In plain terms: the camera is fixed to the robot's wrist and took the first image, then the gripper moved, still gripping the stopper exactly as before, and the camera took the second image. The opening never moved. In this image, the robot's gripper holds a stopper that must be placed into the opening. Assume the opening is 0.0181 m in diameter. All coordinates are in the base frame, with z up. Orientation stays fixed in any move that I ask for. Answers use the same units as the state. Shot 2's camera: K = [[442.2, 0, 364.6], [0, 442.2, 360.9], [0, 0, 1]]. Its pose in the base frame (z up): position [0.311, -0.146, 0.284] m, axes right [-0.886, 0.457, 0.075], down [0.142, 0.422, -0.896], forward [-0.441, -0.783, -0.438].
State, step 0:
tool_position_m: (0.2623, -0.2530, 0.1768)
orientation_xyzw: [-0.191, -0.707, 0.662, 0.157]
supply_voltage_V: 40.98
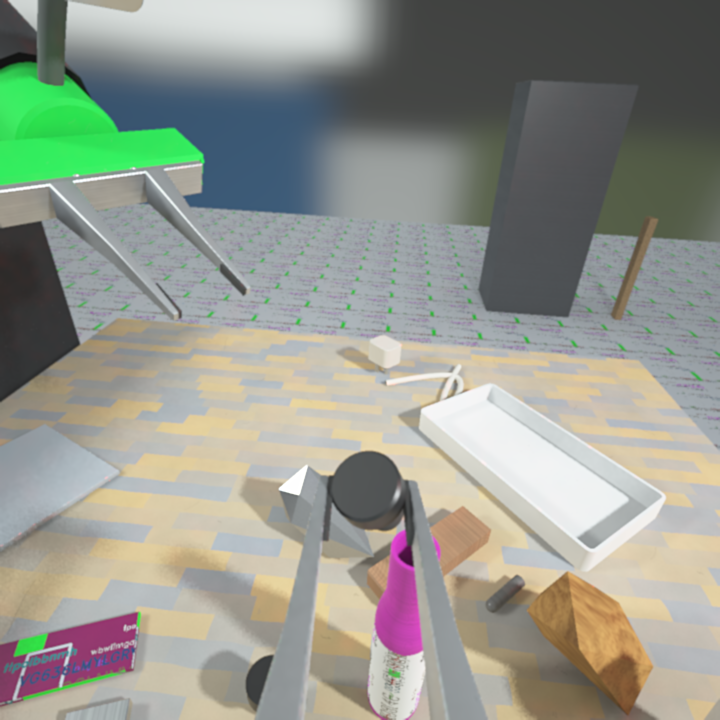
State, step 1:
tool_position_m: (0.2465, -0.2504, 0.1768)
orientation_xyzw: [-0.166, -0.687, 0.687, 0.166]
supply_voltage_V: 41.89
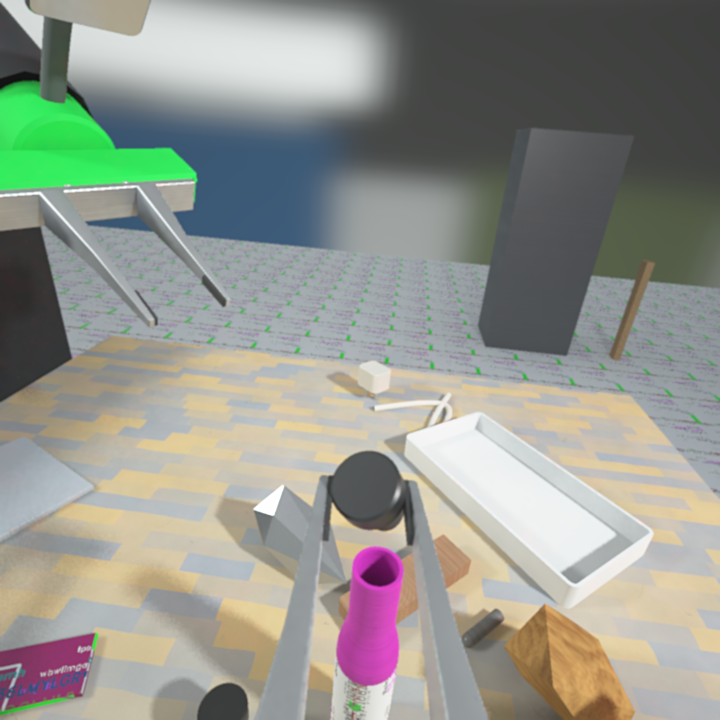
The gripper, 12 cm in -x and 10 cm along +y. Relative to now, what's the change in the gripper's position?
(-0.1200, 0.1000, 0.0000)
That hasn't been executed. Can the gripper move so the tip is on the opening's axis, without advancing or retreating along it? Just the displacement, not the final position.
(-0.0002, -0.0003, 0.0000)
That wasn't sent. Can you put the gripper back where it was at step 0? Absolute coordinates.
(0.2623, -0.2530, 0.1768)
